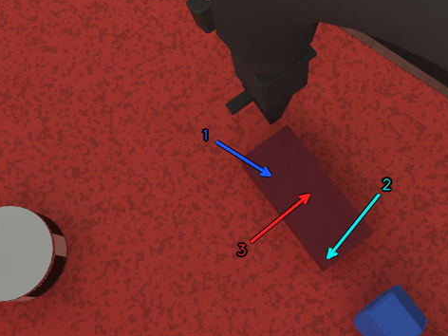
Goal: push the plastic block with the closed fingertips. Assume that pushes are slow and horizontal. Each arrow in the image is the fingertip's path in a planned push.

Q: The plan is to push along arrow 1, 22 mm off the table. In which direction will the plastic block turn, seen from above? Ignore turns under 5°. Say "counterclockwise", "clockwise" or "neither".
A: neither

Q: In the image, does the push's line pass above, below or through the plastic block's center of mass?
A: Through it

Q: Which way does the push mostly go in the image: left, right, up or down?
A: right

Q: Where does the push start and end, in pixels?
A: From (217, 142) to (269, 175)
